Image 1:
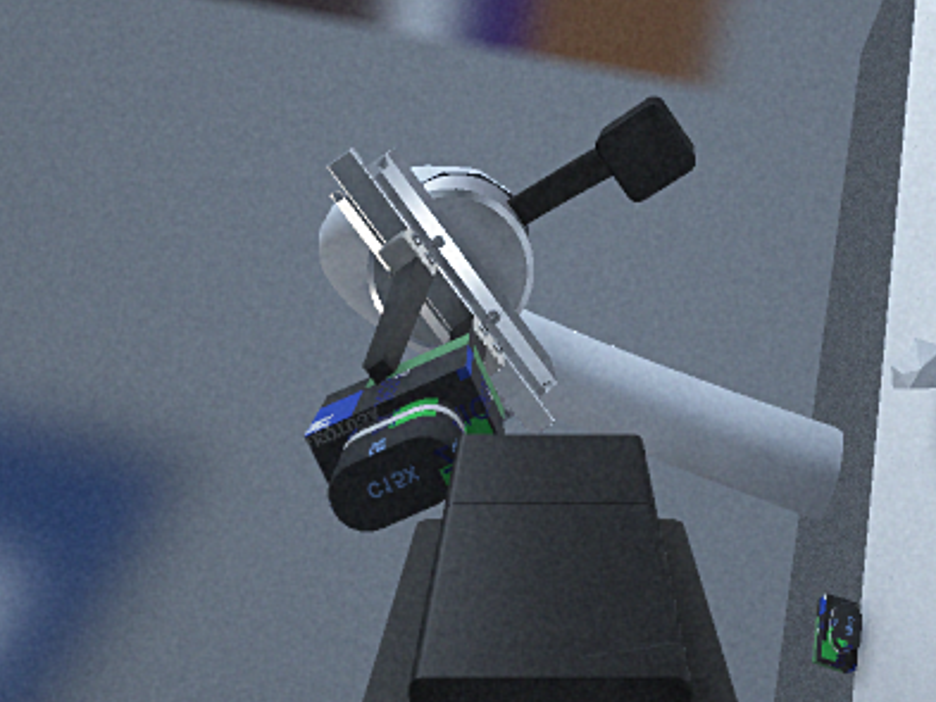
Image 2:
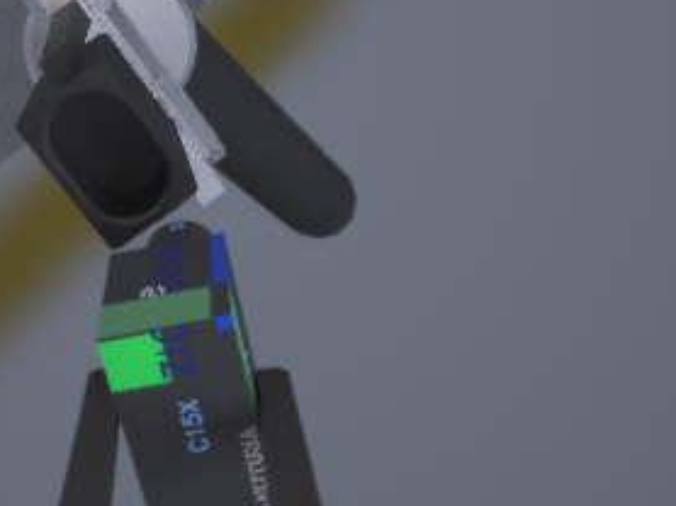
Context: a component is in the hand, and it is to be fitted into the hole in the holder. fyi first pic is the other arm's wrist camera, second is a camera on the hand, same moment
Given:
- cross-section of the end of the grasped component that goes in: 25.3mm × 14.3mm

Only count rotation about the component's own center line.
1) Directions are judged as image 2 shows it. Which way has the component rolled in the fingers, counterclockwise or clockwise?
Counterclockwise
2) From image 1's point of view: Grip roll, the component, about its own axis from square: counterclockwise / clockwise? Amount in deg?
Clockwise, 12°
